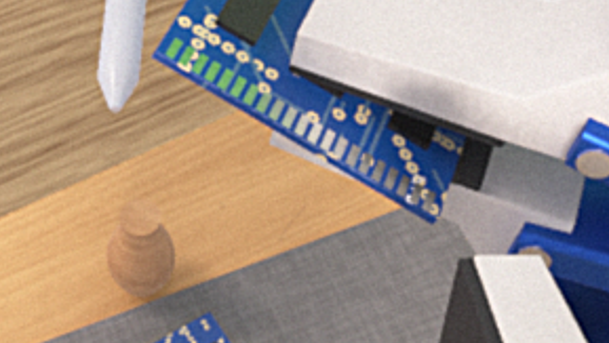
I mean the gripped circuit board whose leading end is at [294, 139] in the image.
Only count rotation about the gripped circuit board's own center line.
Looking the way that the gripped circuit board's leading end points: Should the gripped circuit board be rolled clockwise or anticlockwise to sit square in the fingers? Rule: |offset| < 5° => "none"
clockwise

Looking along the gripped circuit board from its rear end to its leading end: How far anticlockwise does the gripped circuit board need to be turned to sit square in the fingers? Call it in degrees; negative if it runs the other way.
-15.5

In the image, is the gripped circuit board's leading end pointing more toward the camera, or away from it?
toward
